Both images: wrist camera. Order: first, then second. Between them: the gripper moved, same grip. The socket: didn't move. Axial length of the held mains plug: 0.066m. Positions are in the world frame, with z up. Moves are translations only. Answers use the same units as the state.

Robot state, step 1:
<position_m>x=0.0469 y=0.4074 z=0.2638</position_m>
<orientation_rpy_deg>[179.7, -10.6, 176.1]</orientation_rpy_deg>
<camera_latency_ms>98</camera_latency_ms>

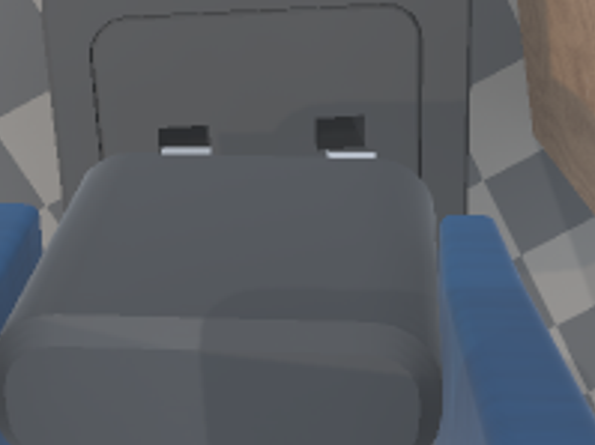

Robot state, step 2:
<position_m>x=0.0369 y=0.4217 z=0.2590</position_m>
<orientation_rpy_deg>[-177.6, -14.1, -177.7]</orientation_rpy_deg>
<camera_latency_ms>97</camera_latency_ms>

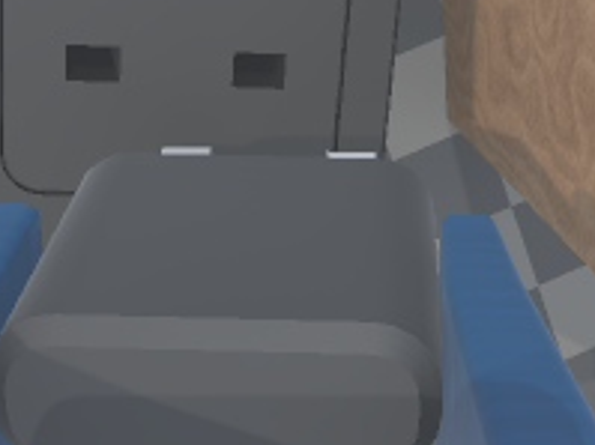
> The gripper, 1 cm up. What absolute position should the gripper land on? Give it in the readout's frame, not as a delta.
x=0.0369 y=0.4217 z=0.2690

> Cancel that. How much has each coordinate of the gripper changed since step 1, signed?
x=-0.0100 y=0.0143 z=-0.0048
